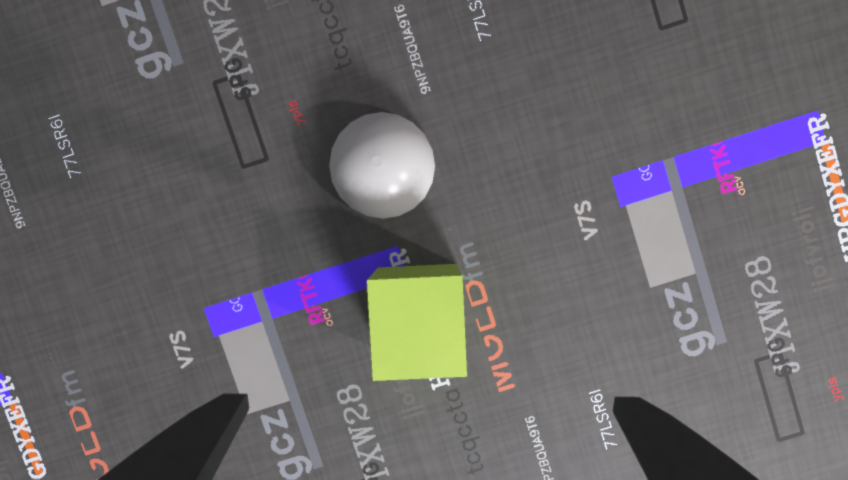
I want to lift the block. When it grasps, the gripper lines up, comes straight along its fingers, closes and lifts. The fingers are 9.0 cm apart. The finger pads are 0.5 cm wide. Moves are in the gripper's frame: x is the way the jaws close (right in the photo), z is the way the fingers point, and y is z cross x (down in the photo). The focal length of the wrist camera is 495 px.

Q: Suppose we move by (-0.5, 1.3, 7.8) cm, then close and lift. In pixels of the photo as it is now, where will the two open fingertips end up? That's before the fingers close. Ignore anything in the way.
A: (306, 306) and (529, 307)

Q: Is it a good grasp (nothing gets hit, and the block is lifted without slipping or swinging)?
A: Yes.

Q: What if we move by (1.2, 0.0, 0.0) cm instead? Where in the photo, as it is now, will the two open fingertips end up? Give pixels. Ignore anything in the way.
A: (295, 400) and (661, 403)

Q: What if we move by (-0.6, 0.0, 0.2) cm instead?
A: (228, 395) and (587, 397)

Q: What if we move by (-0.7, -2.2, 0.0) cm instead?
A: (206, 321) and (593, 324)
